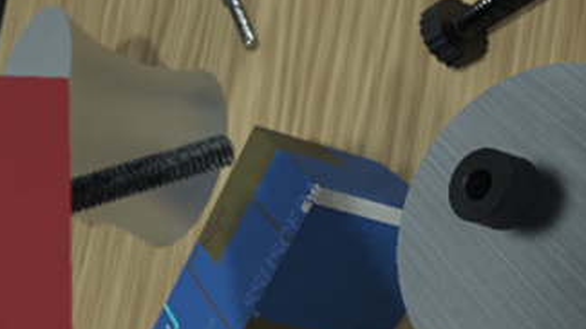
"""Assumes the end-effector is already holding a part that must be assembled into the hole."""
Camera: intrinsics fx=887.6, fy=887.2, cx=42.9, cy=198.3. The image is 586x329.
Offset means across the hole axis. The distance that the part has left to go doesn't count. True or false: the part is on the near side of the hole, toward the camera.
True
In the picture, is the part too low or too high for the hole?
It's too low in the picture.
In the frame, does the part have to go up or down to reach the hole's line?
It has to go up in the frame.
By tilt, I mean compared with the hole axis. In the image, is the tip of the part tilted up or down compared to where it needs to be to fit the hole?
up
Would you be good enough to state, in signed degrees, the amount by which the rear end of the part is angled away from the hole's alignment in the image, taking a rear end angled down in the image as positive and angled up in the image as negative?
+29°
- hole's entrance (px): (476, 184)
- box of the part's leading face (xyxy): [218, 133, 235, 165]
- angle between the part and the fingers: 68°
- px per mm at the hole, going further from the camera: 5.8
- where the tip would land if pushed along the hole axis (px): (497, 226)
